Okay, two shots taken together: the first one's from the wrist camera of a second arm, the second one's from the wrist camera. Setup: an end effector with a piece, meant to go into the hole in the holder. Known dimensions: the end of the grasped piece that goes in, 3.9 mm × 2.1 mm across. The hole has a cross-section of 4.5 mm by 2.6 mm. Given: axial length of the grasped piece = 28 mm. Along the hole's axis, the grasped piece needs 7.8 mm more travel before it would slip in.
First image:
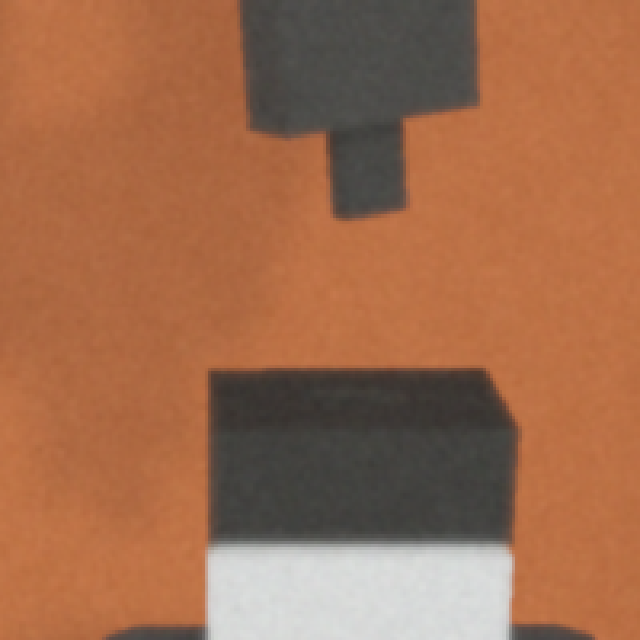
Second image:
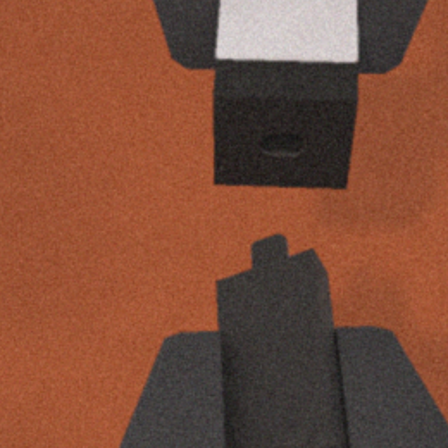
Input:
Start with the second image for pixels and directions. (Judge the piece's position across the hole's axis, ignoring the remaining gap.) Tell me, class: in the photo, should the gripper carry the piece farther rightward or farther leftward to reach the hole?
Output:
It should carry it farther rightward.

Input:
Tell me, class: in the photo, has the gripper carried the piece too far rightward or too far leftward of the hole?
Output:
It has carried it too far leftward.

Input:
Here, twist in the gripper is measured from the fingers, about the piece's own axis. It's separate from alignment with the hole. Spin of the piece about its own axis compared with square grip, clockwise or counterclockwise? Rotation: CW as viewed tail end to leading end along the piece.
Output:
counterclockwise

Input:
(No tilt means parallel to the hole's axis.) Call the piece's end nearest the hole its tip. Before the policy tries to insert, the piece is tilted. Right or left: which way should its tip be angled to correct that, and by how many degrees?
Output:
Right, 5 degrees

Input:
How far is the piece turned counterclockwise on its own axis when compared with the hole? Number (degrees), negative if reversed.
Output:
+25

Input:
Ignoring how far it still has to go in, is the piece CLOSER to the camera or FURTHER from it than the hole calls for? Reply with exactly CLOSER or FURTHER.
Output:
FURTHER

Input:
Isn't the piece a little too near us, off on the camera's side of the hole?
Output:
No

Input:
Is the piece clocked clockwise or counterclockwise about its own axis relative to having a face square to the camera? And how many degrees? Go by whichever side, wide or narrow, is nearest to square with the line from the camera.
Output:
counterclockwise, 20°

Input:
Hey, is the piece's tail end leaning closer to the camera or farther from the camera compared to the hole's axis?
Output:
closer

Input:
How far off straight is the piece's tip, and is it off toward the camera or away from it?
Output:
2°, away from the camera

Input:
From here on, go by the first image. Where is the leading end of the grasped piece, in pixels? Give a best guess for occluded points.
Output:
(369, 212)

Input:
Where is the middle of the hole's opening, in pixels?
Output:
(355, 397)

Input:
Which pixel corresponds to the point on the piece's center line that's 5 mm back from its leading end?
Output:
(363, 109)

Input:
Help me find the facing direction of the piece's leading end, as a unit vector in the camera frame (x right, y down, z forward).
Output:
[0.09, 0.90, 0.43]

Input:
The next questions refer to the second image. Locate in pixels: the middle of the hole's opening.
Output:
(282, 145)

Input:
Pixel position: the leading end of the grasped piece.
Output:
(269, 243)

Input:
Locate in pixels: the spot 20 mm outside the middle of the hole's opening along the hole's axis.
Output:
(277, 298)

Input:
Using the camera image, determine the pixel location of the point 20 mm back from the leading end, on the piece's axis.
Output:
(281, 401)

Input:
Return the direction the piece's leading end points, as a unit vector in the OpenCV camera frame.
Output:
[-0.02, -0.82, 0.57]

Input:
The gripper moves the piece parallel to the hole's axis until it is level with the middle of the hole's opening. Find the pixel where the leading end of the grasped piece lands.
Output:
(271, 187)

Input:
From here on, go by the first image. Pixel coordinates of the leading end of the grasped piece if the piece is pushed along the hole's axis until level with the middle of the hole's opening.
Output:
(365, 367)

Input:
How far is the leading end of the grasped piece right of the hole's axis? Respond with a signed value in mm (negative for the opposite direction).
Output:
+0.5

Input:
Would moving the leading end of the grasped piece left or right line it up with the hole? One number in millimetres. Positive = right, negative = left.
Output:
-0.5

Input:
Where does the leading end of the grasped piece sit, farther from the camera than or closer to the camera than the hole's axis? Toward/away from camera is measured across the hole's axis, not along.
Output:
farther

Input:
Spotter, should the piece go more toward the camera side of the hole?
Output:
Yes
